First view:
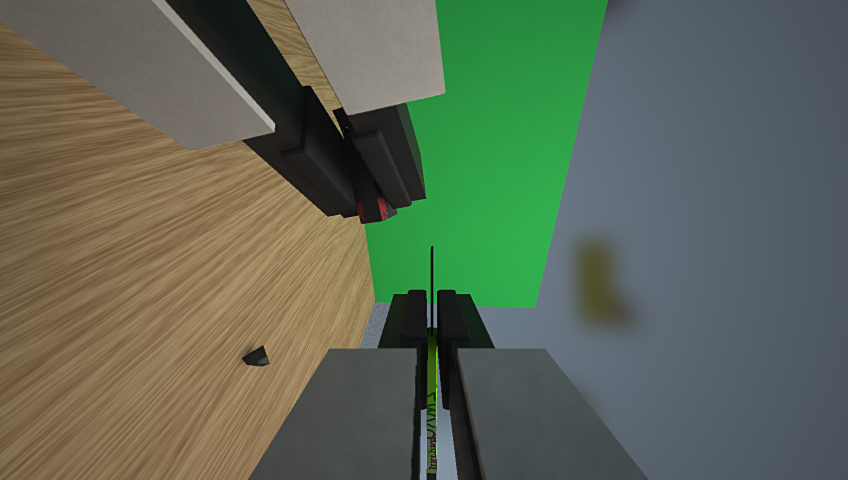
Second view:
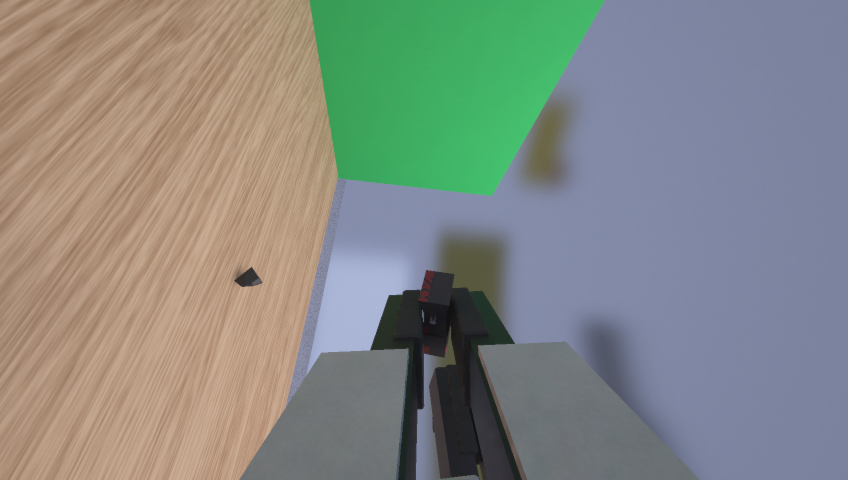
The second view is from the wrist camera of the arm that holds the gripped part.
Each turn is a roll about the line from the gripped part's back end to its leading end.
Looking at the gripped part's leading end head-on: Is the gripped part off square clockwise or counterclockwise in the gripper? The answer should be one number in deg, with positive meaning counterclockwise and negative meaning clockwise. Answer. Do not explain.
14
